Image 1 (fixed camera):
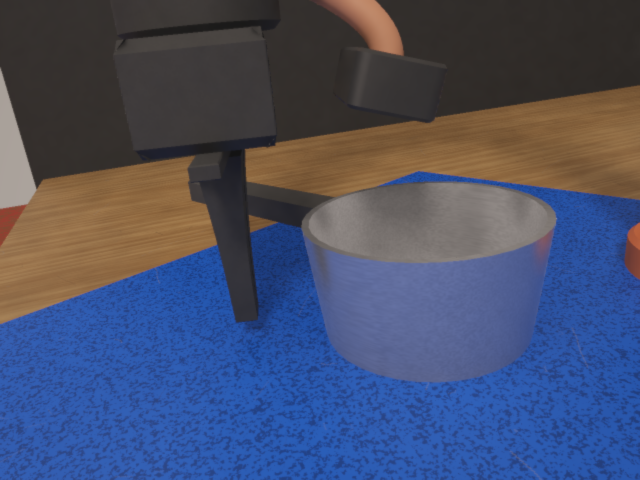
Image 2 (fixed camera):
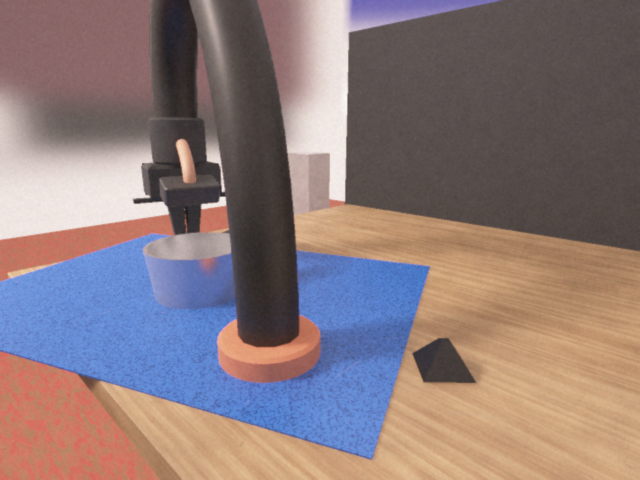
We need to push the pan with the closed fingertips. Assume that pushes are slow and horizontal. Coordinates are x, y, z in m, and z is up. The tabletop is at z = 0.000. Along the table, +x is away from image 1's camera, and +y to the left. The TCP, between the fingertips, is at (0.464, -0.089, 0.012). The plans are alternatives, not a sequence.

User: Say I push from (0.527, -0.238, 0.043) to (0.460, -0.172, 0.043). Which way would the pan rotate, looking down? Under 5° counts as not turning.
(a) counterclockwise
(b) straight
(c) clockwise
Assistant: c

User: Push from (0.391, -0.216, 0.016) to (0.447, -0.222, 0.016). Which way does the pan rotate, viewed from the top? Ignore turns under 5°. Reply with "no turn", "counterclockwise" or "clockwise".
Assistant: counterclockwise

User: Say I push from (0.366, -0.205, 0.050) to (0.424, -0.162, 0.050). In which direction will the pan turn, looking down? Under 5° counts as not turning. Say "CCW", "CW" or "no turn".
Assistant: CW

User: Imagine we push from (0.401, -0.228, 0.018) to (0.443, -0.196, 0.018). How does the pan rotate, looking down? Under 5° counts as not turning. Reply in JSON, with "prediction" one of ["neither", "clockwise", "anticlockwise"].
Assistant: {"prediction": "neither"}

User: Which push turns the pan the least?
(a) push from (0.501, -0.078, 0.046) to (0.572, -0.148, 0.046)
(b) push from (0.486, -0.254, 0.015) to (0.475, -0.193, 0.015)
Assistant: (b)

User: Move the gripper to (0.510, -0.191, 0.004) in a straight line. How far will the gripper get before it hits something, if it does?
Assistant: About 0.030 m

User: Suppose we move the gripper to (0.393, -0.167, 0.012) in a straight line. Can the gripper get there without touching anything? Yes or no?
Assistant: No

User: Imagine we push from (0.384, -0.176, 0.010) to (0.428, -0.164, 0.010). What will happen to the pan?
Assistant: It slides, and turns clockwise by about 5° (seen from above).

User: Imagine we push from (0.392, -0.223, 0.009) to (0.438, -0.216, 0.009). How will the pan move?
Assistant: It slides, and turns counterclockwise by about 20° (seen from above).

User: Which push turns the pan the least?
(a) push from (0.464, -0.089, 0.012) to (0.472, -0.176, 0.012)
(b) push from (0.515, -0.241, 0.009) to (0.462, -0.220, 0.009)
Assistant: (a)

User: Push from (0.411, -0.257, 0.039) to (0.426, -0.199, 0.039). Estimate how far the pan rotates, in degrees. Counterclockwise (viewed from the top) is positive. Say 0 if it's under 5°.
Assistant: -14
